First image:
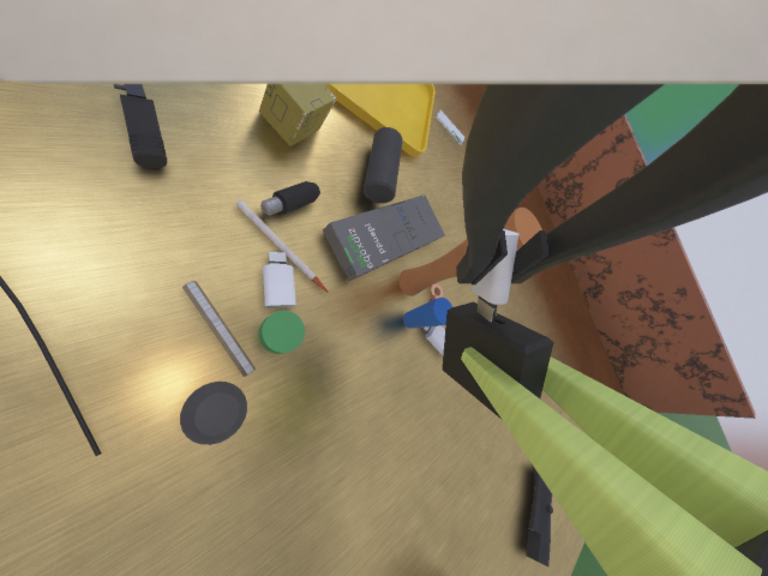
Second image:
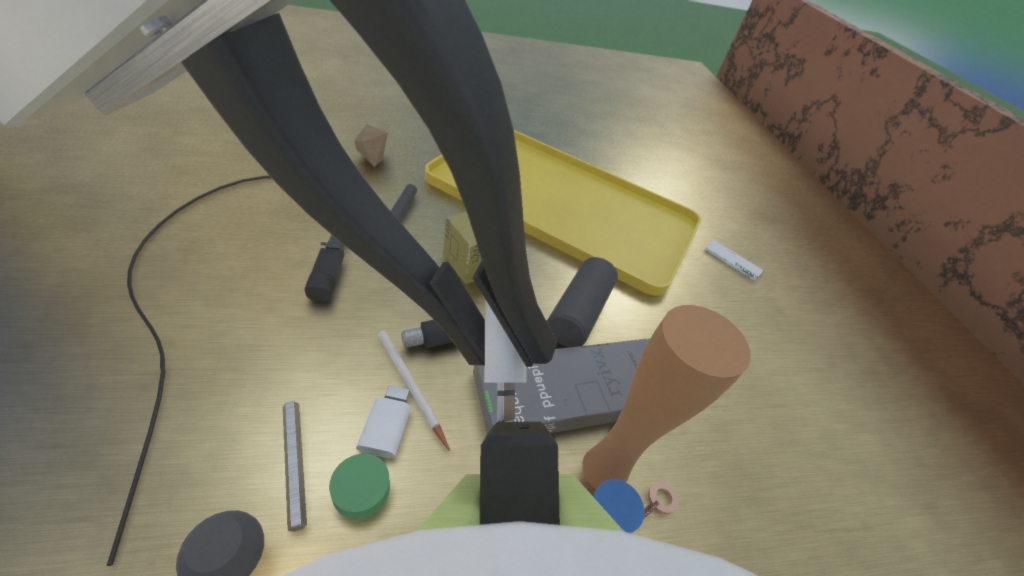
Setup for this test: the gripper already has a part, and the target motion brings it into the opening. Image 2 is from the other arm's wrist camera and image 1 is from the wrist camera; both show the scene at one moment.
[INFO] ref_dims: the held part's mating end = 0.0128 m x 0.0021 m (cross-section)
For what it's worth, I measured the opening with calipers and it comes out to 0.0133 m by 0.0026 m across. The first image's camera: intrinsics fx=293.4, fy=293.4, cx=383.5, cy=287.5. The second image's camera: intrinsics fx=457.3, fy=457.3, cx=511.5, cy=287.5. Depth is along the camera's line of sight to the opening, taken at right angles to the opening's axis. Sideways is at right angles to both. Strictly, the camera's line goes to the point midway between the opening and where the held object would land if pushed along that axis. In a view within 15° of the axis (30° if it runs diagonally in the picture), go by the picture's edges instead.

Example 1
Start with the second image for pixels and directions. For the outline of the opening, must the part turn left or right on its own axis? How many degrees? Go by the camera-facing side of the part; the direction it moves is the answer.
15° right

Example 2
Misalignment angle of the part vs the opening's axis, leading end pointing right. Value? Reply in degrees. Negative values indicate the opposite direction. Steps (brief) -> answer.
Leading end at [506, 420]
20 mm back along its center line: [506, 352]
If it were straight, that would be at [506, 352]
The difference has a component of 0.0 px left
At about 3.24 px/mm, that's 0.0 / 3.24 = 0.0 mm
Its tail end leans asin(0.0 / 20) = 0° that way
Final answer: 0

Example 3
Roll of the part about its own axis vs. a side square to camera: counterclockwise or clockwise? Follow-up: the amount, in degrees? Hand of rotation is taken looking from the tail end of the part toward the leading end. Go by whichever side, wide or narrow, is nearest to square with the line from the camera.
16° clockwise

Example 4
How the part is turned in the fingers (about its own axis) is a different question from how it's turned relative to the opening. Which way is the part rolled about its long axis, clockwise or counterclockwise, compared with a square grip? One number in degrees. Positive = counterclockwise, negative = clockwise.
15
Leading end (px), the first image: [485, 316]
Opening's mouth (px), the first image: [492, 317]
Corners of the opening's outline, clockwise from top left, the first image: [479, 312], [483, 311], [505, 322], [501, 323]
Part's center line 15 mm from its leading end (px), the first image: [489, 287]
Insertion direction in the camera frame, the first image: [0.00, 0.93, 0.36]
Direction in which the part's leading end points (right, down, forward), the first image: [0.00, 0.93, 0.36]
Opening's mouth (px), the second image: [523, 426]
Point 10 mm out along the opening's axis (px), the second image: [523, 392]
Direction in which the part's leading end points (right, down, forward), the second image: [0.00, 0.98, -0.21]
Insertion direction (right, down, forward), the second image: [0.00, 0.98, -0.21]
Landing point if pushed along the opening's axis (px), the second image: [506, 426]
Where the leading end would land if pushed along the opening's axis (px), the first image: [484, 319]
